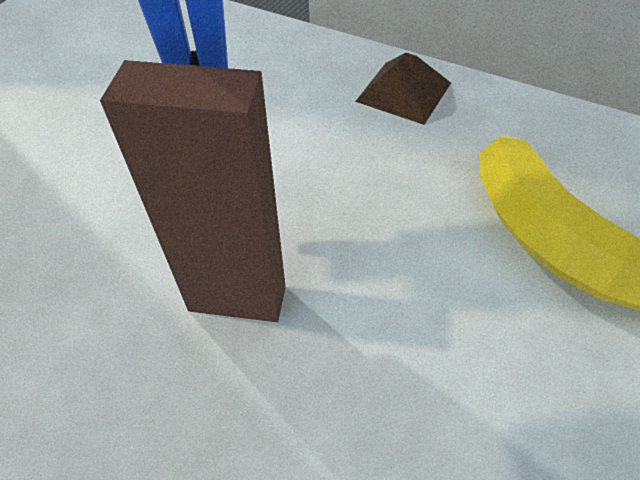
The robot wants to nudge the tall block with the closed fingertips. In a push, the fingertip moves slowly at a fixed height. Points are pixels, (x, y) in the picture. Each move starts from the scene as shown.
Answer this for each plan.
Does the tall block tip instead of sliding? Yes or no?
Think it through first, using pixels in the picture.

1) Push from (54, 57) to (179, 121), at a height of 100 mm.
Center of mass: (216, 217)
The push is 100 mm up, and the edge of the base is 22 mm past the center of mass.
Tipping takes table friction over about 0.2, and most tables have more.
Answer: Yes

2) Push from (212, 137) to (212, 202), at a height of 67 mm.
Center of mass: (216, 217)
The push is 67 mm up, and the edge of the base is 11 mm past the center of mass.
Tipping takes table friction over about 0.2, and most tables have more.
Answer: Yes
